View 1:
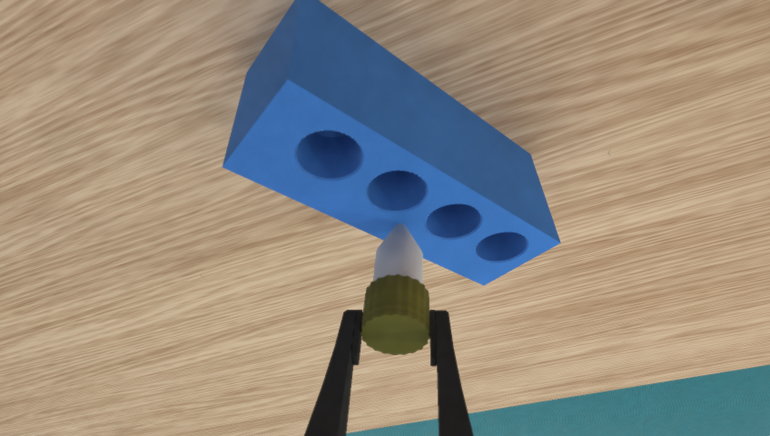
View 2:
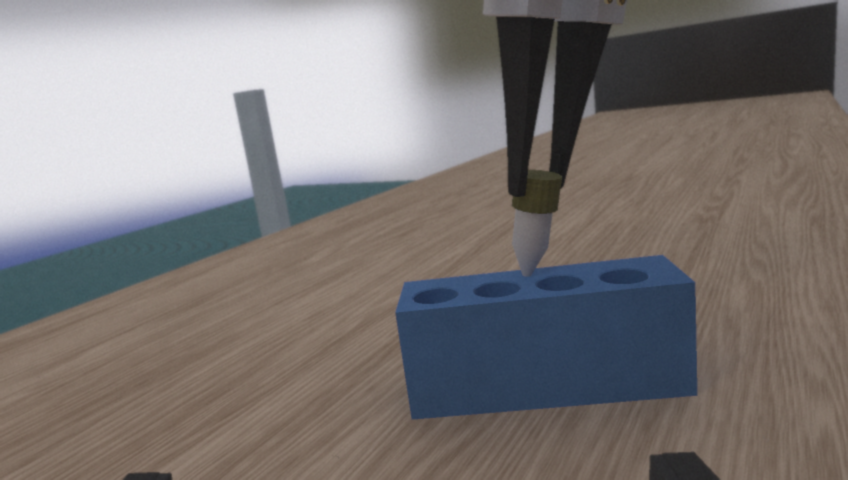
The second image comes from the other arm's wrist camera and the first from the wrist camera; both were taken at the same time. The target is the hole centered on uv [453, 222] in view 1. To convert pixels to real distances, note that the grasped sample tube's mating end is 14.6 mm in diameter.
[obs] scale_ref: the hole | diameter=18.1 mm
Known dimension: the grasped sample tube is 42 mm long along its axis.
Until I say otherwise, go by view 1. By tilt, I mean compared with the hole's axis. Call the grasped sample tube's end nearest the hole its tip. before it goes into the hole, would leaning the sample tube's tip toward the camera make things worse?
no
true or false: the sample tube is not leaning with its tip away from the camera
false
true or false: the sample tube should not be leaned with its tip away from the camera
true
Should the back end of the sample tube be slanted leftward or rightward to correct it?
It should be slanted rightward.
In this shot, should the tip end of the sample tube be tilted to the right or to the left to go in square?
It should be tilted to the left.
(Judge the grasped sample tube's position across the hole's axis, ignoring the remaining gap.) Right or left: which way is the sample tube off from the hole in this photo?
It's off to the left.
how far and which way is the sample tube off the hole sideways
17.5 mm left
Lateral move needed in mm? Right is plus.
17.5 mm
